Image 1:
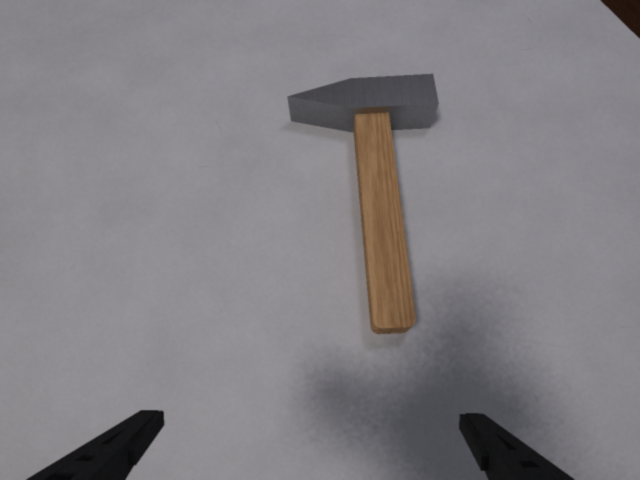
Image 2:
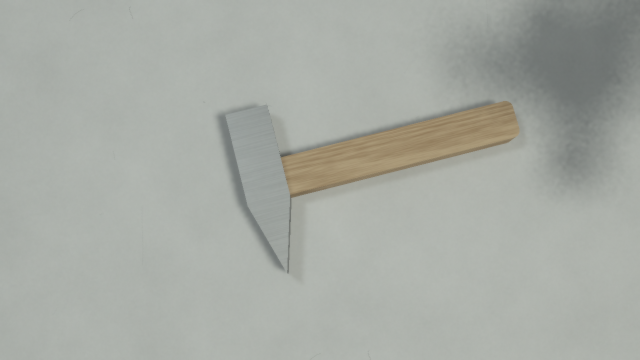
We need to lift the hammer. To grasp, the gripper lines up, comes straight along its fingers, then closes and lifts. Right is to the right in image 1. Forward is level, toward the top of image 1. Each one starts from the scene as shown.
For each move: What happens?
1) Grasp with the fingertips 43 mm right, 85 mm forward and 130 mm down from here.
The fingers miss it, and close on air.
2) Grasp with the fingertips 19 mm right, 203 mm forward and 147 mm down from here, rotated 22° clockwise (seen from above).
A finger hits the hammer on the way in.
